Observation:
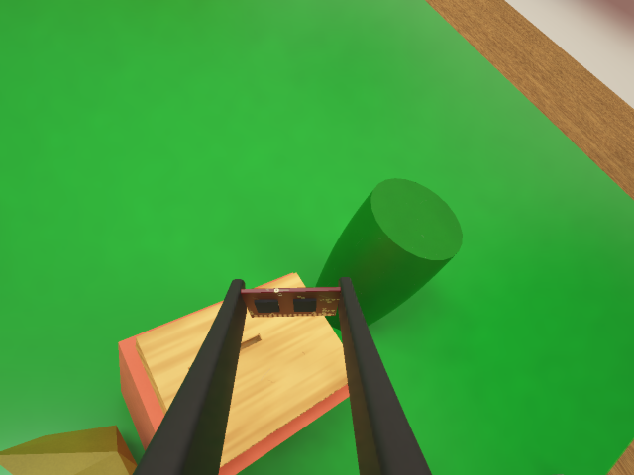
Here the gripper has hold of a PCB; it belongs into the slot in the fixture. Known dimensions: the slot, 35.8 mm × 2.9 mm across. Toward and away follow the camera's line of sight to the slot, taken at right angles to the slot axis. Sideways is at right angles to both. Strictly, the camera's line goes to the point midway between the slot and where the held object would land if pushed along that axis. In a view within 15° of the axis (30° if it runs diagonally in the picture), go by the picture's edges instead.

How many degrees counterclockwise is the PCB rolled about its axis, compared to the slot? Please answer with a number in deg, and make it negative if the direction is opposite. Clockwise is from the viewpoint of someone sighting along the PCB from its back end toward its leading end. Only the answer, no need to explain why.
-31
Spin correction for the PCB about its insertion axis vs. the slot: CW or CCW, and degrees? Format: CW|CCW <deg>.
CCW 31
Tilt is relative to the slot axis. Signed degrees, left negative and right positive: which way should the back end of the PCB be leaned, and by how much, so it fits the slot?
+12°
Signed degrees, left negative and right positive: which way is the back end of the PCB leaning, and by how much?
-12°
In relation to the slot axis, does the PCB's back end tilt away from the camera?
No
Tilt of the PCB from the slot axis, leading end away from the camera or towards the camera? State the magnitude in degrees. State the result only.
Away, 18°
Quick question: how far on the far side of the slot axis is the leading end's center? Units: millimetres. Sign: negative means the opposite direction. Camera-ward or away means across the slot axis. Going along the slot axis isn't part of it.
12.4
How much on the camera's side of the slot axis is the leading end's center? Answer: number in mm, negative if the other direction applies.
-12.4
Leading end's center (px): x=293, y=314
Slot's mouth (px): x=227, y=353
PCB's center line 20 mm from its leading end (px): x=292, y=299
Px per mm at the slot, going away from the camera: 2.1
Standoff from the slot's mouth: 38.6 mm
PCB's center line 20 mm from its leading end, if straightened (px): x=309, y=291
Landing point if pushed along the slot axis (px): x=269, y=349
